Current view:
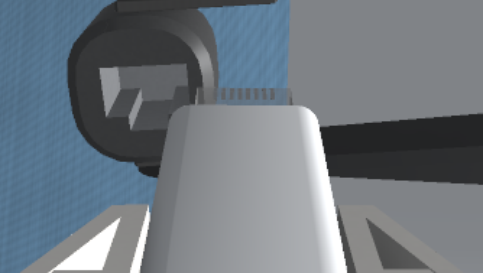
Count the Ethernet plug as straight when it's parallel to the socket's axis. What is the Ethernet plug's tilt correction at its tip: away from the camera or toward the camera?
The tip needs 5° away from the camera.
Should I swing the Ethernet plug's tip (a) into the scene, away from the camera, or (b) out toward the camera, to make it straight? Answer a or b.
a
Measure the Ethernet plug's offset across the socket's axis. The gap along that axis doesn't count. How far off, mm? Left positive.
-13.4 mm
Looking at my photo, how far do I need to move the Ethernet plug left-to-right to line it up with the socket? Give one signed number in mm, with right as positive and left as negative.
-13.4 mm
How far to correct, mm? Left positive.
13.4 mm
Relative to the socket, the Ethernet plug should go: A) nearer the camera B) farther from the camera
B
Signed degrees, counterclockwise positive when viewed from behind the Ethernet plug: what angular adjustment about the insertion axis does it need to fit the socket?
+4
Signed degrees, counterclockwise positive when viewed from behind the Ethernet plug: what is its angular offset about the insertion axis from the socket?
-4
